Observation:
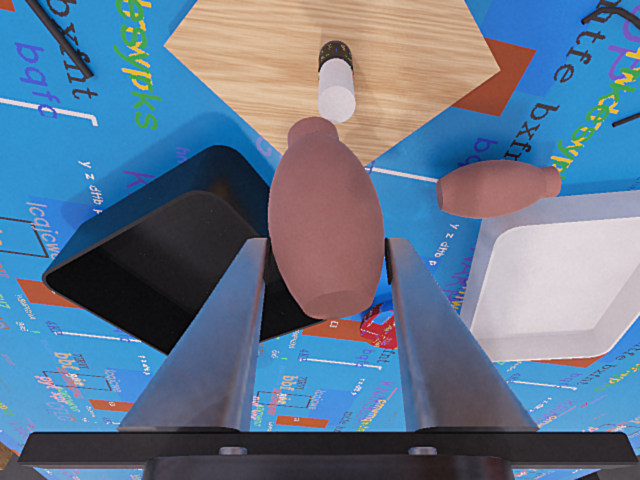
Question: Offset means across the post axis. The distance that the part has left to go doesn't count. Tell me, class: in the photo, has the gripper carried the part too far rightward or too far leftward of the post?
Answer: It has carried it too far leftward.
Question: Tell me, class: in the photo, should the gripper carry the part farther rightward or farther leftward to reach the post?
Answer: It should carry it farther rightward.
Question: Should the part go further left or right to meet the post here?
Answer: right
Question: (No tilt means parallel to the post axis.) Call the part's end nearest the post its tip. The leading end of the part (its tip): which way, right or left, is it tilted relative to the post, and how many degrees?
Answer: Left, 8°
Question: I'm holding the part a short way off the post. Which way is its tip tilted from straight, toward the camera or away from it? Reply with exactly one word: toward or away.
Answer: toward
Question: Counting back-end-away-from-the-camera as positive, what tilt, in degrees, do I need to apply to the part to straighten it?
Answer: -13 degrees
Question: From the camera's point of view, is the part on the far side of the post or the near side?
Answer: The far side
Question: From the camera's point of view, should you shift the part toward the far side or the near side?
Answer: The near side
